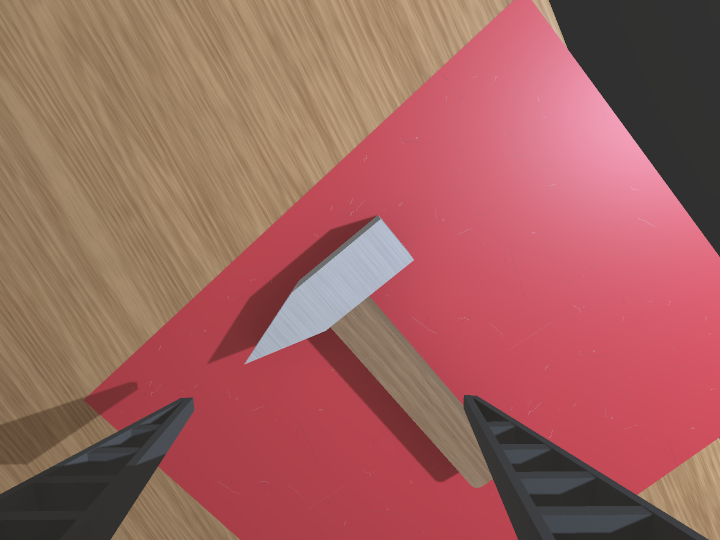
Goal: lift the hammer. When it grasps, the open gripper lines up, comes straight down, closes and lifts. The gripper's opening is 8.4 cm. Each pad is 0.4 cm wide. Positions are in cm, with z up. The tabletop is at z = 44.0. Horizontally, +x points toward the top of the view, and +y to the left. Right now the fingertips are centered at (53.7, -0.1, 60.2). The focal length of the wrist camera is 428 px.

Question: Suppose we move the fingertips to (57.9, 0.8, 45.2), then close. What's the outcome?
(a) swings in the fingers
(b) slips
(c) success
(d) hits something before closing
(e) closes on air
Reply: b

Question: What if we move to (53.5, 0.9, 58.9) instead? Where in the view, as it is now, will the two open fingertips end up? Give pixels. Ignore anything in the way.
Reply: (179, 390) and (425, 388)

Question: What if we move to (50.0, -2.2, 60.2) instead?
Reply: (267, 504) and (522, 502)
